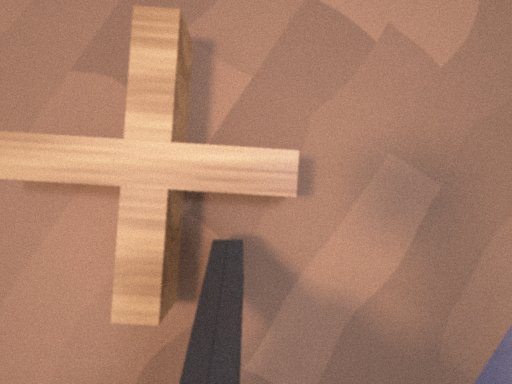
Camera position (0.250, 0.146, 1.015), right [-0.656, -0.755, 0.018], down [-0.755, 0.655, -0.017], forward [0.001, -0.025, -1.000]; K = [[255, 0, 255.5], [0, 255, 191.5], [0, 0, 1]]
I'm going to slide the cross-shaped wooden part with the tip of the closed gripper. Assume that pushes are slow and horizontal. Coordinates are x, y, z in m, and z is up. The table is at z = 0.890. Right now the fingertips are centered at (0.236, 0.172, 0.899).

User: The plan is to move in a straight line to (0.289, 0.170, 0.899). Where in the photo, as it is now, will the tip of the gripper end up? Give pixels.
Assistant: (156, 166)

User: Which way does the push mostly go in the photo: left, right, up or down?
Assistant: up

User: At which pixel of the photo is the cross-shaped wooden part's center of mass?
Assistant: (157, 167)

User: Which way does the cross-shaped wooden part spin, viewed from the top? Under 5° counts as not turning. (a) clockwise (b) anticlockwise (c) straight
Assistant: c
